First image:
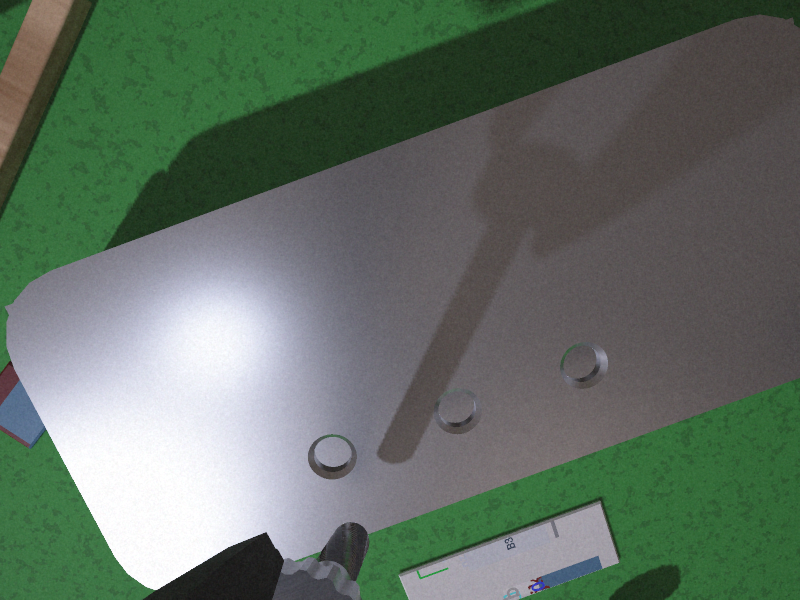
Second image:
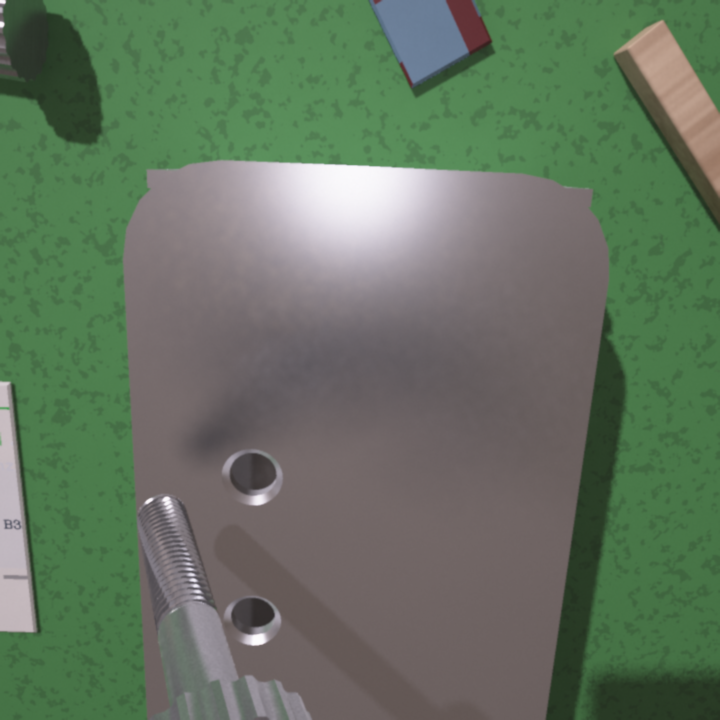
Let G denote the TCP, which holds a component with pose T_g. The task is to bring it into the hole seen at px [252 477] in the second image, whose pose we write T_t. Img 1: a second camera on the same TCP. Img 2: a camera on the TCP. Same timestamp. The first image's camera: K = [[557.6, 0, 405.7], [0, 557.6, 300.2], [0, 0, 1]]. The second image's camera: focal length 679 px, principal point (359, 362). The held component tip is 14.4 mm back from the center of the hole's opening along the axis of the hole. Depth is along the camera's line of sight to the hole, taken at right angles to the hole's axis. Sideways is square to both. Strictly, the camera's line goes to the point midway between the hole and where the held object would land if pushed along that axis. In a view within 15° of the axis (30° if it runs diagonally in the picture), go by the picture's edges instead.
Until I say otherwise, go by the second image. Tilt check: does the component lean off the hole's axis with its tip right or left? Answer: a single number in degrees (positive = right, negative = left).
-21
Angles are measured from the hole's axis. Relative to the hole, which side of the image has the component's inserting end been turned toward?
Left
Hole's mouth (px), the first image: (332, 457)
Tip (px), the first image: (351, 541)
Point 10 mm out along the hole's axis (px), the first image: (329, 479)
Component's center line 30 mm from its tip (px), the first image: (325, 589)
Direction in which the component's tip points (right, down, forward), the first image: [0.03, 0.17, 0.98]
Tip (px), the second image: (161, 515)
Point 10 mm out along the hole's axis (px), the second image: (243, 503)
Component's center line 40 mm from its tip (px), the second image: (205, 694)
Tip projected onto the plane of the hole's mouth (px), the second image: (182, 476)
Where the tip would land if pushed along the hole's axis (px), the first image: (353, 503)
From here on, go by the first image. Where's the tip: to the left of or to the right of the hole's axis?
Right
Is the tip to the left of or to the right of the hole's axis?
Right
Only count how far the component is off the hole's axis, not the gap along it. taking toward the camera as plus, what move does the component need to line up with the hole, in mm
+11.3 mm
